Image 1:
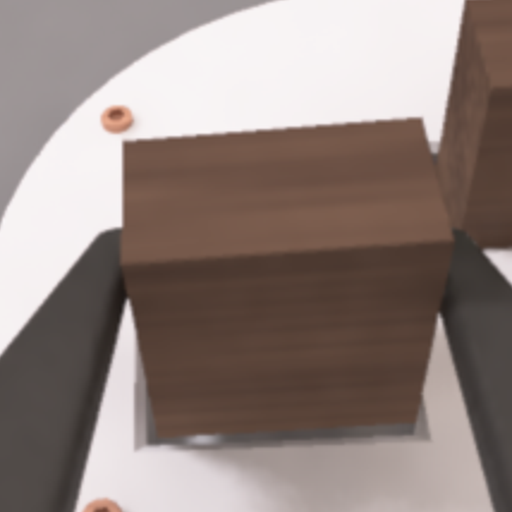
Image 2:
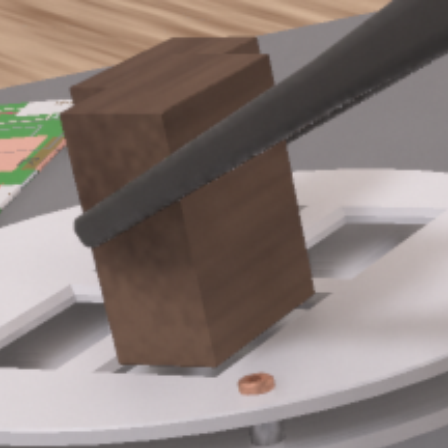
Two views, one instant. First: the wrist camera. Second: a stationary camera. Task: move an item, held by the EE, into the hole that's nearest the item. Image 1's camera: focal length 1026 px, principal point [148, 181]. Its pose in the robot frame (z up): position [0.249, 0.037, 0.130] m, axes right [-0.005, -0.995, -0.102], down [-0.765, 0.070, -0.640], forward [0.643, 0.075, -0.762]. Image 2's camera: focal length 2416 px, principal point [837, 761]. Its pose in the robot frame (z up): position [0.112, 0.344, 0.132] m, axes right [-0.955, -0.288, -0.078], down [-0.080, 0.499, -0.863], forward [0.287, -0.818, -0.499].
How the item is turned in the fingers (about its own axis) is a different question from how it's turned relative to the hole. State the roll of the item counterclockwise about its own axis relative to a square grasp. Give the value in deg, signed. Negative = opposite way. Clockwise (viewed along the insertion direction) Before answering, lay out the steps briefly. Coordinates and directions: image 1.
Across its lower end, its midline runs from [156, 380] to [404, 364]
Square in the fingers, that would run from [156, 370] to [405, 374]
So it's rolled about 5° counterclockwise
Answer: 5

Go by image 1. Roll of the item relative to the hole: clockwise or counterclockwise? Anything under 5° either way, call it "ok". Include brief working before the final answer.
Across its lower end, its midline runs from [156, 380] to [404, 364]
Matched to the hole, that would run from [156, 378] to [404, 367]
So it's rolled about 1° counterclockwise
Answer: ok

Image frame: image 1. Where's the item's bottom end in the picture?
[279, 372]

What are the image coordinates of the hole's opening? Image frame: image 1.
[274, 371]

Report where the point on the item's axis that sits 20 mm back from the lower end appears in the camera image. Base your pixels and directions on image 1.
[278, 286]

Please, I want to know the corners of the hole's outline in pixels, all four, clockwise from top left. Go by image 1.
[145, 317], [395, 305], [418, 430], [144, 441]

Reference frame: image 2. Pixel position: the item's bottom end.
[220, 328]

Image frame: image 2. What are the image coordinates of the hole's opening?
[216, 331]

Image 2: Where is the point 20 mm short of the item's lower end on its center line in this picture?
[192, 202]

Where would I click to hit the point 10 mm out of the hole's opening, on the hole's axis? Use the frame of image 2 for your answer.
[202, 268]

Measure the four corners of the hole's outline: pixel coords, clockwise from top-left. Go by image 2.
[105, 368], [219, 292], [321, 295], [212, 373]

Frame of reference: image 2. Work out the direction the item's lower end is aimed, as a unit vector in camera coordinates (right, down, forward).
[0.08, 0.86, 0.50]

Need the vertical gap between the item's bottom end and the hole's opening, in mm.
0.2

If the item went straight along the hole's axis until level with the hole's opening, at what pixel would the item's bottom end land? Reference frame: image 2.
[220, 329]

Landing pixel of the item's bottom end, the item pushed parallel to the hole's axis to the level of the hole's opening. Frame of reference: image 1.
[279, 373]

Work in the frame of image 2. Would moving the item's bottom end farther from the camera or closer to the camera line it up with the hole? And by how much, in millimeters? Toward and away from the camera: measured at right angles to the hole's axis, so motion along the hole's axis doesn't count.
0.3 mm closer

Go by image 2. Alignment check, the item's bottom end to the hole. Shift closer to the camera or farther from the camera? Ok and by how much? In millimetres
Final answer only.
0.3 mm closer
